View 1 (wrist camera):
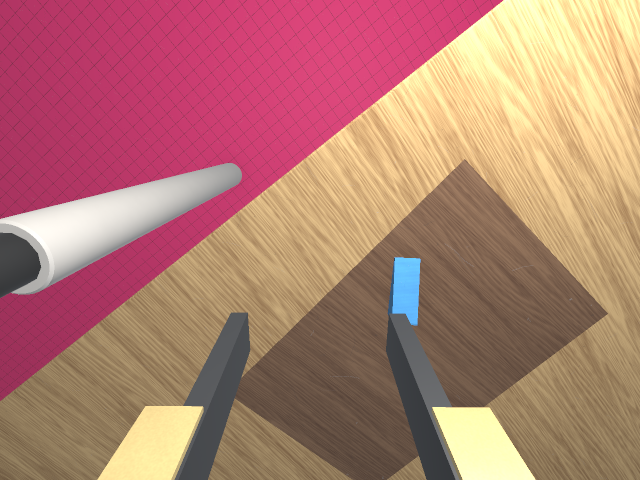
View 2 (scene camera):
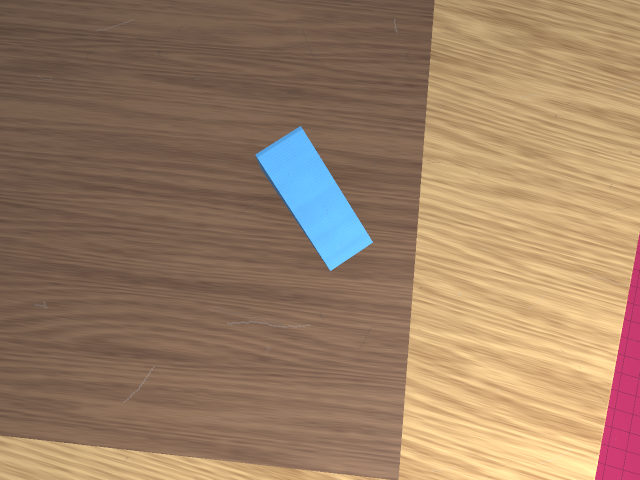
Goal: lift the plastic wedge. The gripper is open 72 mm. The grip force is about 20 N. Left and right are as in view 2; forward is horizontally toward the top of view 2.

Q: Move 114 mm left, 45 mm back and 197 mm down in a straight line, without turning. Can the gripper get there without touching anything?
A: Yes
